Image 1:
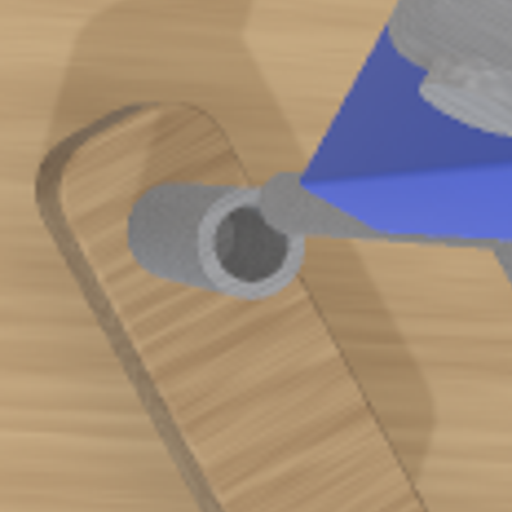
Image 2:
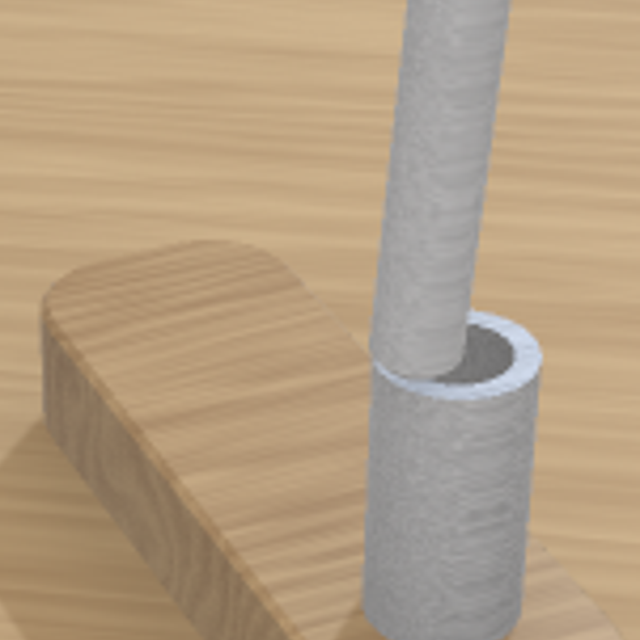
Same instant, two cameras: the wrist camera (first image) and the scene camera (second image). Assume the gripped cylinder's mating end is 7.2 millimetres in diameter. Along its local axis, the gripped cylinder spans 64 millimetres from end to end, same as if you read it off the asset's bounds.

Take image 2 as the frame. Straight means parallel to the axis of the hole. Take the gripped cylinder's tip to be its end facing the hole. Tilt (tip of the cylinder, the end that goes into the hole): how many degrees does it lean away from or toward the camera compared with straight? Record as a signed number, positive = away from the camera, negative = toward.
2°

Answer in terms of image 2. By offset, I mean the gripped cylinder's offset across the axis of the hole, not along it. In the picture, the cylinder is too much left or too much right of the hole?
Too much left

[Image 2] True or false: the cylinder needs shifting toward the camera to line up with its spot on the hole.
False

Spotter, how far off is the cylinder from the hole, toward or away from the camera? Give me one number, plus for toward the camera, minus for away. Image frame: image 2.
+4.8 mm

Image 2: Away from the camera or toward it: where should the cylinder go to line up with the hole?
Away from it

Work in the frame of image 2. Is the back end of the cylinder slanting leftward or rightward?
It slants rightward.

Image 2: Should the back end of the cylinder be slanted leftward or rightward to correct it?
It should be slanted leftward.

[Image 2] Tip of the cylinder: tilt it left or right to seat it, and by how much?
Right by 3°
